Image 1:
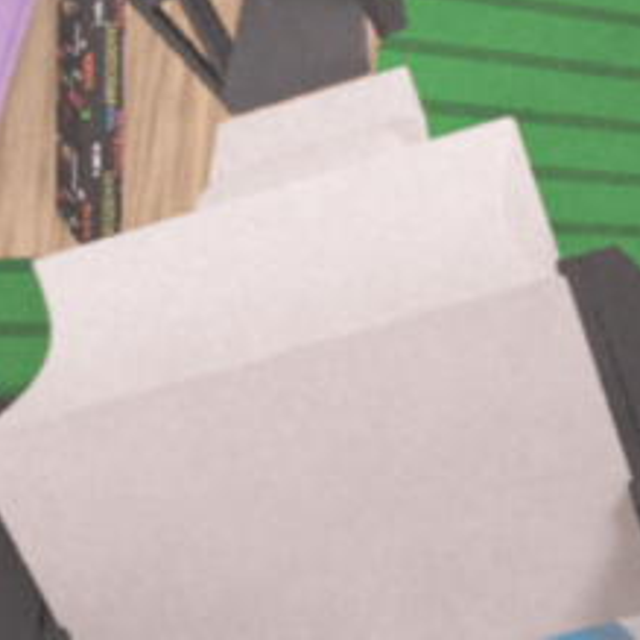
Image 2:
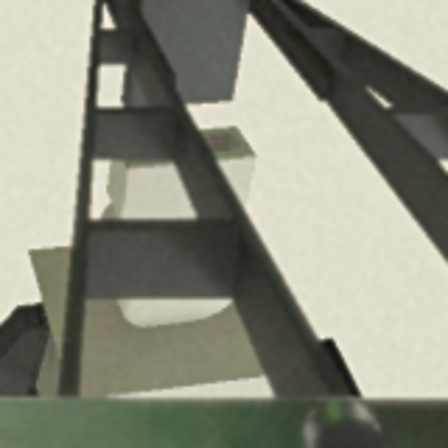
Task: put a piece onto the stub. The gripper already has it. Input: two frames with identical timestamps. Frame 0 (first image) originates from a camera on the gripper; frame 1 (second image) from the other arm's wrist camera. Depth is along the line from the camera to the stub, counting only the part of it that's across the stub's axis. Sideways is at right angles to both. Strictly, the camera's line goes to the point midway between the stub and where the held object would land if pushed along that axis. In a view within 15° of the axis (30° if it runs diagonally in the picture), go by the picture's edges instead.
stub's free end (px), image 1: [296, 85]
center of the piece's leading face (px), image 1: [320, 121]
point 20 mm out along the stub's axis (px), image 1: [292, 156]
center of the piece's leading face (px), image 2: [184, 145]
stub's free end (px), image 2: [177, 99]
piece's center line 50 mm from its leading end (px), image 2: [152, 336]
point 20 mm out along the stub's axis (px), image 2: [164, 186]
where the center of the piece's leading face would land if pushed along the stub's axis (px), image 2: [192, 94]
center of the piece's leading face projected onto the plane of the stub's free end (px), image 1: [320, 82]
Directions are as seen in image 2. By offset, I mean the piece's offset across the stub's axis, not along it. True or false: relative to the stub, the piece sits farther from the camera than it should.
True
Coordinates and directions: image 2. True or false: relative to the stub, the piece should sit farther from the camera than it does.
False
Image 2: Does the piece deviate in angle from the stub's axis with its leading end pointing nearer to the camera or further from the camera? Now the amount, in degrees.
nearer, 1°
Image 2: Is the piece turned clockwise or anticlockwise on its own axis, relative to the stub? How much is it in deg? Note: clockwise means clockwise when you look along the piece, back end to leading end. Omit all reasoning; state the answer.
0°
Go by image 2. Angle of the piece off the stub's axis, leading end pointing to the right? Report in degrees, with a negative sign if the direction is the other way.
1
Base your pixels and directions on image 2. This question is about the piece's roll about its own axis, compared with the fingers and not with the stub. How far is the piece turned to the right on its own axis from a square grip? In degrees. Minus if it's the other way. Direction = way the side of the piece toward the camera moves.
0
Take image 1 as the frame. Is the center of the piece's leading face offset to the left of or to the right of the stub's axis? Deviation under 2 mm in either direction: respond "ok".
right
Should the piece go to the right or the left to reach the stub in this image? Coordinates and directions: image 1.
The left
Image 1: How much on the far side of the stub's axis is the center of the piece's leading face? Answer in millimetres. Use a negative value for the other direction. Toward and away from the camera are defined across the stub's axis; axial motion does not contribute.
-0.4
